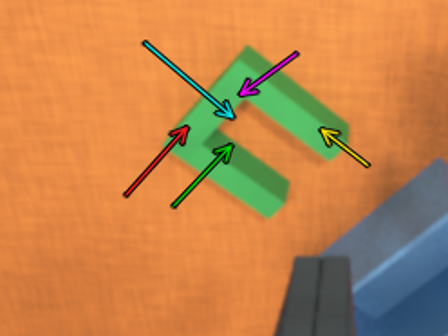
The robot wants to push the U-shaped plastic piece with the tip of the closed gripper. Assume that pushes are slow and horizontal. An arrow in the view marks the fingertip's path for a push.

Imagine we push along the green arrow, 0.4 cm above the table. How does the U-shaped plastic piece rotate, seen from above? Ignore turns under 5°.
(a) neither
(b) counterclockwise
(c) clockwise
a
